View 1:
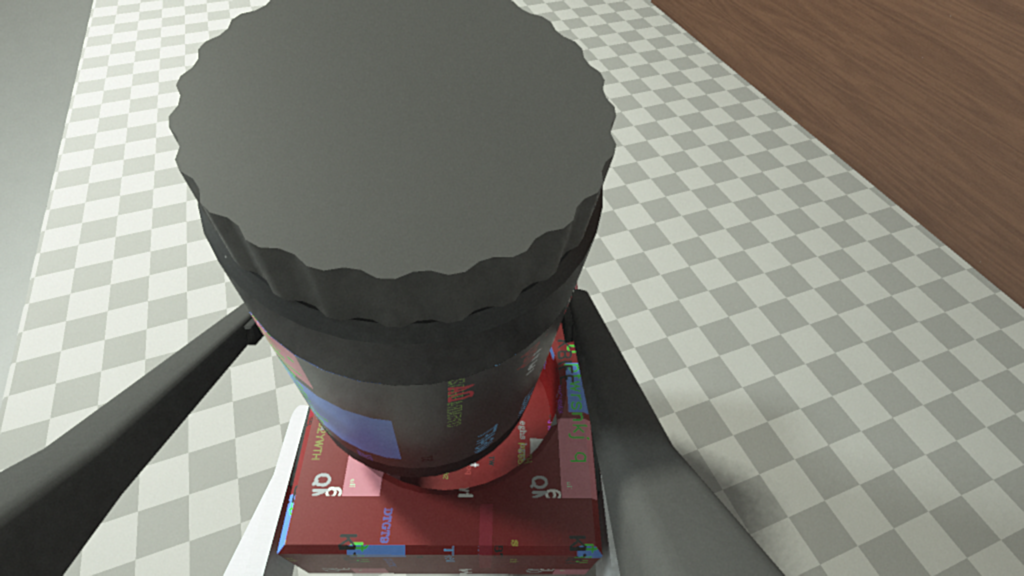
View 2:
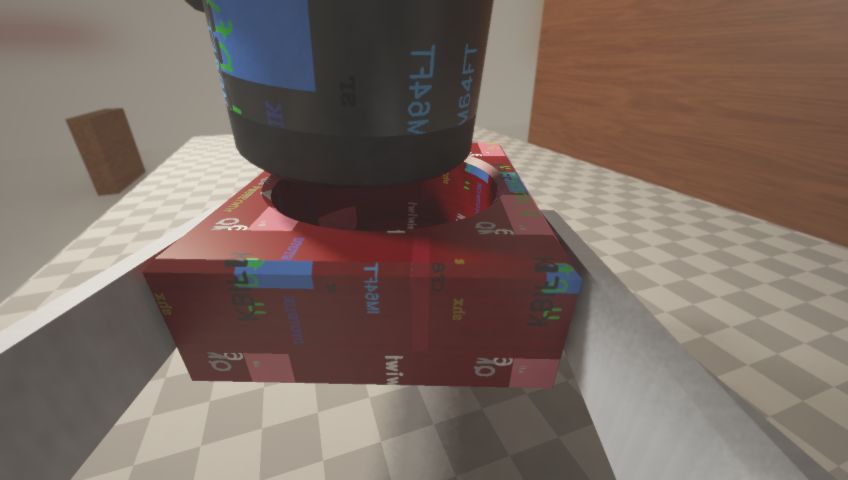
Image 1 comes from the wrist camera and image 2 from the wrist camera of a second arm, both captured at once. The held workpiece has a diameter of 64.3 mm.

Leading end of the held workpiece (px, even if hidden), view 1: (424, 365)
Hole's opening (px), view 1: (451, 375)
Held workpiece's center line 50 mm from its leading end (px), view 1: (418, 273)
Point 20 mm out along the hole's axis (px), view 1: (448, 343)
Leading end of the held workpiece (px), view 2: (359, 142)
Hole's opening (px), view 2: (386, 176)
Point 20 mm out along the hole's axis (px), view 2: (383, 108)
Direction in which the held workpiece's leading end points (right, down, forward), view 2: [-0.07, 0.82, 0.57]
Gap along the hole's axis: 11.0 mm
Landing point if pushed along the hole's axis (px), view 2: (362, 178)
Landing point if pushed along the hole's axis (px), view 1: (428, 382)
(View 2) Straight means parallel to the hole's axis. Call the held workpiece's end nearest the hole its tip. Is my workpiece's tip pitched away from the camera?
Yes.
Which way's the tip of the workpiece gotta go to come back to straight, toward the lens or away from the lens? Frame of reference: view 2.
Toward
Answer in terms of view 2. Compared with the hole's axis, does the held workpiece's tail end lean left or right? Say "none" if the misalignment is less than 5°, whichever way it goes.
none
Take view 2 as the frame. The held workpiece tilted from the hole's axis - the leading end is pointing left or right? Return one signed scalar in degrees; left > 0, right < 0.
3
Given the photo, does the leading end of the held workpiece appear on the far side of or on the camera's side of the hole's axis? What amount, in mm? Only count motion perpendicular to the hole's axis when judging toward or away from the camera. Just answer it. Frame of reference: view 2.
Camera's side, 1.2 mm
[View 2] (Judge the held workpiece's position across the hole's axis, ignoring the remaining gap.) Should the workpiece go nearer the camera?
No
